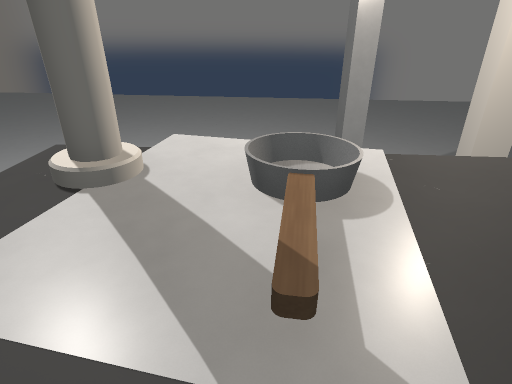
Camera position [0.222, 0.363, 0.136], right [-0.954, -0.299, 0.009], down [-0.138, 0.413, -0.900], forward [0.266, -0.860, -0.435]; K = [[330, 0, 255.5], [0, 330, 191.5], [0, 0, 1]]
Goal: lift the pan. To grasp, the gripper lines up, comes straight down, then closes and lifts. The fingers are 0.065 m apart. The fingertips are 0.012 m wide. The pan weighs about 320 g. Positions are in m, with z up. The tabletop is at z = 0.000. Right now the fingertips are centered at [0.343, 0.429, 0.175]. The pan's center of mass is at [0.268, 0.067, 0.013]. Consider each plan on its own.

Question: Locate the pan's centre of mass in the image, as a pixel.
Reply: [300, 174]

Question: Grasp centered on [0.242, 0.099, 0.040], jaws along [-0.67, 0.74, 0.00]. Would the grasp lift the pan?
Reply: No

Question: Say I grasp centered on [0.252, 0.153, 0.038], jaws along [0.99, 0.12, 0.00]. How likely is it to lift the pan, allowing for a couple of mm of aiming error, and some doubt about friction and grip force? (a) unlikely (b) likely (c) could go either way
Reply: a
